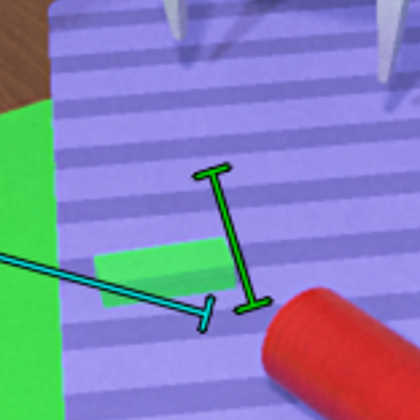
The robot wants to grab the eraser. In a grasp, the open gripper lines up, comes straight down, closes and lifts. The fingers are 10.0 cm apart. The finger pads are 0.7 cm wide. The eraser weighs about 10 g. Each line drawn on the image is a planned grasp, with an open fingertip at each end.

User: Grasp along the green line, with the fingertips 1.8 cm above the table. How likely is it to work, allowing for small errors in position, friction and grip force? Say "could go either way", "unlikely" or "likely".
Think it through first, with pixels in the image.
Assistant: Open fingertips: (211, 171) and (253, 305)
Way in: clear.
Between the pads: nothing. They close 0.7 cm short of it.
Answer: unlikely
